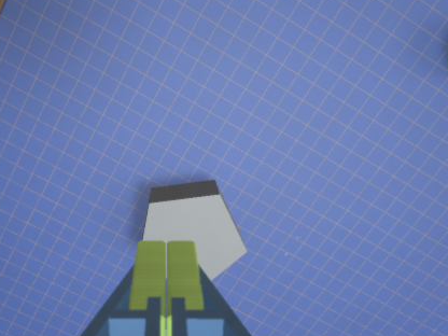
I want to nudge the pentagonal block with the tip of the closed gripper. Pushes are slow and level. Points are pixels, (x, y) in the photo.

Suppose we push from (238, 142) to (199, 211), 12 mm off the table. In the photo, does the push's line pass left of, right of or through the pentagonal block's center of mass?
Through it

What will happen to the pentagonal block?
It slides along with almost no turn.
